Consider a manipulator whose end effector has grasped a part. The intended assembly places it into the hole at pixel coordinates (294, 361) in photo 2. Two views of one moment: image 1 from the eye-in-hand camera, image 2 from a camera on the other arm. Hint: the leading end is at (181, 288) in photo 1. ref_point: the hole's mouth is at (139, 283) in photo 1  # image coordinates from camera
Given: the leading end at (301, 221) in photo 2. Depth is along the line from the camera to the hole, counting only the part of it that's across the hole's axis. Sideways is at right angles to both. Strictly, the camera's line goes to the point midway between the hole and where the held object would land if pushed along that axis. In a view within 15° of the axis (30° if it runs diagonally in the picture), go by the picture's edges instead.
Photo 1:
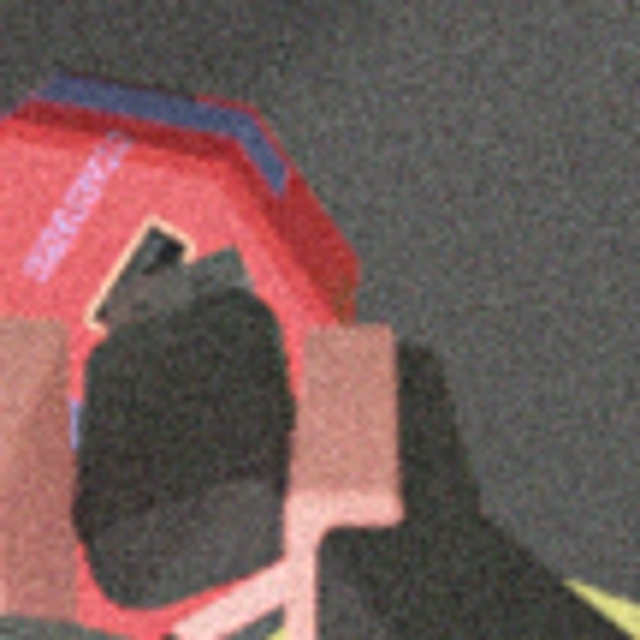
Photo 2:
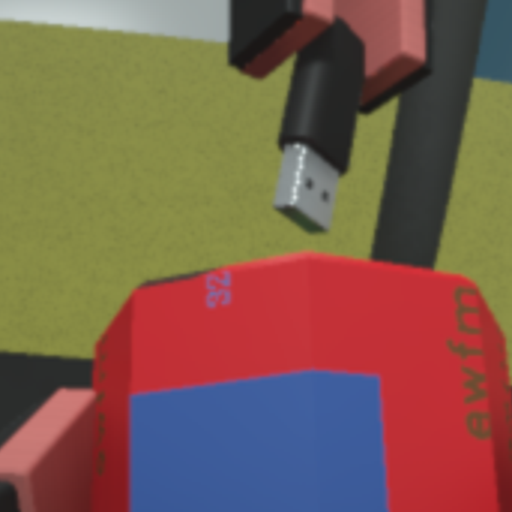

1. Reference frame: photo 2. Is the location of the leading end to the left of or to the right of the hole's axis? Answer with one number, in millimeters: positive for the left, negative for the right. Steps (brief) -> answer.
Leading end at (301, 221), hole at (294, 361)
Gap along the axis ≈ 28.9 mm
Pushed straight in, it lands at (307, 380)
Its miss has a component of 12.2 px to the right
Scale that way ≈ 6.28 px/mm
Offset = 12.2 / 6.28 = 1.9 mm
Answer: -1.9
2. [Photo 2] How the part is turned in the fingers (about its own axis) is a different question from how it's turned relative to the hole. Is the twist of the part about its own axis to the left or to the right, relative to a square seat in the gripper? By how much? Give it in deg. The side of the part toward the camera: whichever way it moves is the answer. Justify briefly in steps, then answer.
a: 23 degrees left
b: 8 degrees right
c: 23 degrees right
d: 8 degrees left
Across its leading end, its midline runs from (290, 221) to (311, 220)
Square in the fingers, that would run from (294, 223) to (308, 218)
So it's rolled about 23° to the right
Answer: c
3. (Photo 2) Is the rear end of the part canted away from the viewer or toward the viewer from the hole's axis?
toward
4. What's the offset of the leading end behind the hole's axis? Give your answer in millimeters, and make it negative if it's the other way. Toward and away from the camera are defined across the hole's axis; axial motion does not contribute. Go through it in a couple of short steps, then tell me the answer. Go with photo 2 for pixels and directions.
Photo 2: leading end at (301, 221), hole at (294, 361)
Photo 1: leading end at (181, 288), hole at (139, 283)
Let g be the gap along the axis, d the offset away from photo 2's camera, and s the offset to the right in photo 2
s ≈ 1.9 mm
In photo 2 it looks 24.5 mm out along the axis: 0.96 g - 0.3 d = 24.5
In photo 1 it looks -1.3 mm out along the axis: 0.3 g - 0.95 d + 0.12 s = -1.3
Solving: g = 28.9 mm, d = 10.7 mm
Answer: 10.7
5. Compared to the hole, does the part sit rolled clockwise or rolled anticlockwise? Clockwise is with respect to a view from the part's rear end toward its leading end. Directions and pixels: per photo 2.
clockwise
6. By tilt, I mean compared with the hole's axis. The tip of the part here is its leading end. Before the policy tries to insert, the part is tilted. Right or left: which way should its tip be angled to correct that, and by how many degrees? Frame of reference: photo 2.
Right, 11 degrees
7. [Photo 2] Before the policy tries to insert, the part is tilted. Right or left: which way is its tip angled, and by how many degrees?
Left, 11 degrees
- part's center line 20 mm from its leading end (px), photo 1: (185, 404)
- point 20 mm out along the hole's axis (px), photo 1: (109, 342)
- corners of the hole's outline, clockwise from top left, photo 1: (151, 220), (191, 246), (128, 345), (88, 319)
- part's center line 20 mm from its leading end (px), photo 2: (320, 121)
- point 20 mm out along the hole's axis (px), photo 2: (290, 242)
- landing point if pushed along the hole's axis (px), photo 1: (215, 209)
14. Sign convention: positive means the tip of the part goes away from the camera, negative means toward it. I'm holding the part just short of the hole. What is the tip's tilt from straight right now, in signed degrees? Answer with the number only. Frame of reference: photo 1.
-6
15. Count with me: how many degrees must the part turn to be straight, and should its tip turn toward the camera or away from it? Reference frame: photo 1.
6 degrees, away from the camera.
